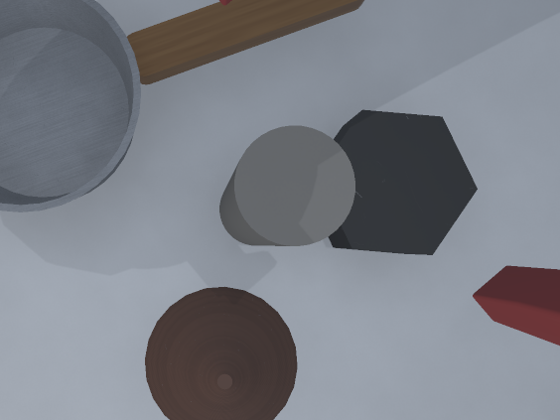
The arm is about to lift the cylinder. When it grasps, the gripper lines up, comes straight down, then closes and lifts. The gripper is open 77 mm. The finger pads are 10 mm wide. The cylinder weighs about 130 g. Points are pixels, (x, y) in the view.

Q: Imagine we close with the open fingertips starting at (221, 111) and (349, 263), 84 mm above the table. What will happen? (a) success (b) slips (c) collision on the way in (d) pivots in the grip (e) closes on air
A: a
